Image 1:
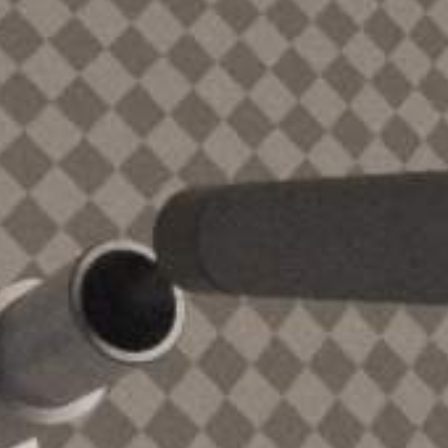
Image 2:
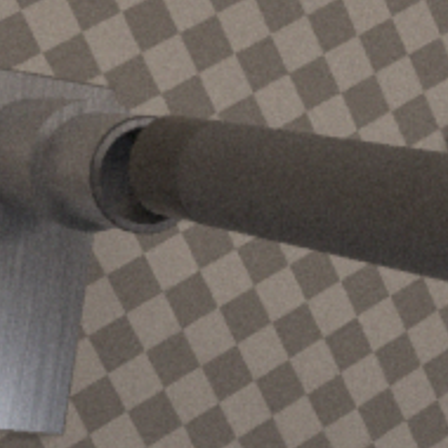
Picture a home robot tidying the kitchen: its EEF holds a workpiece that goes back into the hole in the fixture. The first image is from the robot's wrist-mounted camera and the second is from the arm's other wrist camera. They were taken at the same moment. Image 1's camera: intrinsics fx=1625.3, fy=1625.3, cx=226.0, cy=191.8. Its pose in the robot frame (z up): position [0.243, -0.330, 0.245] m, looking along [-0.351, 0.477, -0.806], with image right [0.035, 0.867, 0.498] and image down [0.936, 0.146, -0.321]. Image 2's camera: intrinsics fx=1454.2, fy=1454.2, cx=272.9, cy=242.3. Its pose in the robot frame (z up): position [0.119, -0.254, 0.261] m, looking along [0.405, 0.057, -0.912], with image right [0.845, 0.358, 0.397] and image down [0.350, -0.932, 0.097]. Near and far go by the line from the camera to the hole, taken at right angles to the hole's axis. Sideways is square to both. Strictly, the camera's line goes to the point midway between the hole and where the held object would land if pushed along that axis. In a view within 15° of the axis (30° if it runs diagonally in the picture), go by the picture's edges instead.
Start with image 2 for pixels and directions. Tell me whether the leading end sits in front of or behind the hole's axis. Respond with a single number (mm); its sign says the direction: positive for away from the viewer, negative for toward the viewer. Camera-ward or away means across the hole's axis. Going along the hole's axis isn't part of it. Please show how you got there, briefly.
Image 2: leading end at [166, 164], hole at [147, 175]
Image 1: leading end at [195, 239], hole at [129, 300]
Let g be the gap along the axis, d the offset away from image 2's camera, and s the offset downward in image 2
s ≈ -1.9 mm
In image 2 it looks 2.1 mm out along the axis: 0.32 g + 0.95 d + 0.01 s = 2.1
In image 1 it looks 10.5 mm out along the axis: 0.52 g - 0.3 d - 0.8 s = 10.5
Solving: g = 15.5 mm, d = -3.0 mm
Answer: -3.0

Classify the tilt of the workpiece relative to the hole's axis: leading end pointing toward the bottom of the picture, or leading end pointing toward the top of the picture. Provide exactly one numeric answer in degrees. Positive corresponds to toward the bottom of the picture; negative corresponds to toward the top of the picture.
-1

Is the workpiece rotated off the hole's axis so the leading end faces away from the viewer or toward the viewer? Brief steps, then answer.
Leading end at [166, 164]
30 mm back along its center line: [321, 193]
If it were straight, that would be at [256, 177]
The difference has a component of 71.7 px away from the viewer
At about 8.18 px/mm, that's 71.7 / 8.18 = 8.8 mm
Its rear end leans asin(8.8 / 30) = 17° that way, so its leading end points toward the viewer
Answer: toward
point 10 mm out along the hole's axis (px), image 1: [166, 278]
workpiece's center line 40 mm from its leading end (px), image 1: [401, 238]
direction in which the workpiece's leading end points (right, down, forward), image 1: [-0.53, 0.03, 0.85]
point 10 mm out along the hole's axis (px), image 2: [171, 179]
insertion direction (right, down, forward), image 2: [-0.40, -0.10, 0.91]
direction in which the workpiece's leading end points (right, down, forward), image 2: [-0.64, -0.15, 0.75]
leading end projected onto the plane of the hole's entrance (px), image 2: [129, 158]
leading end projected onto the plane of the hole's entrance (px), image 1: [136, 276]

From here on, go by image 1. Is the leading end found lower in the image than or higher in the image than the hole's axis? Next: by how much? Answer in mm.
higher, 2.2 mm
